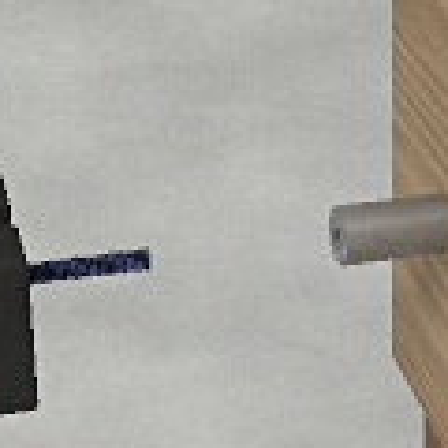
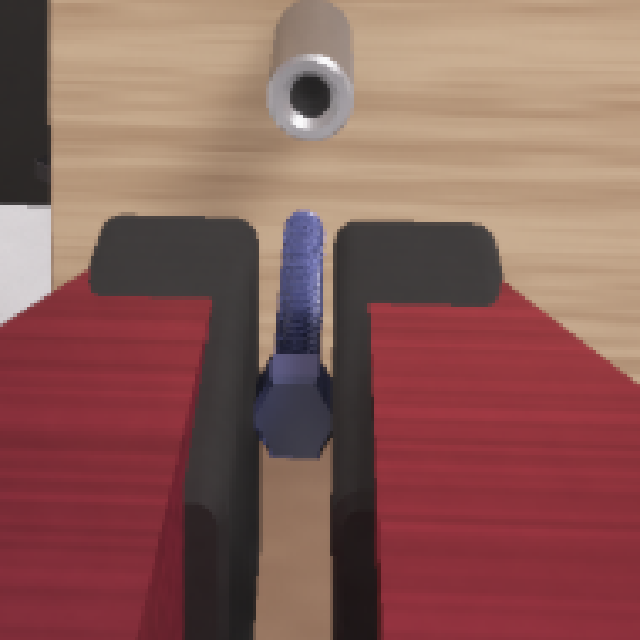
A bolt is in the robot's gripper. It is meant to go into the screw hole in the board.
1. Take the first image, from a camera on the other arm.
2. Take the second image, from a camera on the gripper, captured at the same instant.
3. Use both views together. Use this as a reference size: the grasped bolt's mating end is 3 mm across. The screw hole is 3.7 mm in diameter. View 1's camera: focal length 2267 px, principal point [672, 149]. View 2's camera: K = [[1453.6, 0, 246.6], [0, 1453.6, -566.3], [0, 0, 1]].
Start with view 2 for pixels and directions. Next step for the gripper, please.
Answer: It's lined up and straight, so slide it straight in.
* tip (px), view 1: [149, 258]
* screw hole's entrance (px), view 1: [335, 236]
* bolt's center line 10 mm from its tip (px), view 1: [64, 269]
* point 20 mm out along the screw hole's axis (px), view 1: [173, 257]
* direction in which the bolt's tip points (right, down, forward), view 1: [0.93, -0.11, 0.36]
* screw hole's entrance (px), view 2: [310, 100]
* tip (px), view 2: [304, 229]
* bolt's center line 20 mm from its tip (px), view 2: [295, 404]
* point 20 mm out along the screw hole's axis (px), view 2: [304, 214]
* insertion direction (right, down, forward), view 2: [0.07, 0.03, 1.00]
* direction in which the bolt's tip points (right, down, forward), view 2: [0.06, 0.04, 1.00]
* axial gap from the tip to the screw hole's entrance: 22.9 mm
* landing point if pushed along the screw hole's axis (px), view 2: [310, 96]
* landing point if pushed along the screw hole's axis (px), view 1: [335, 234]
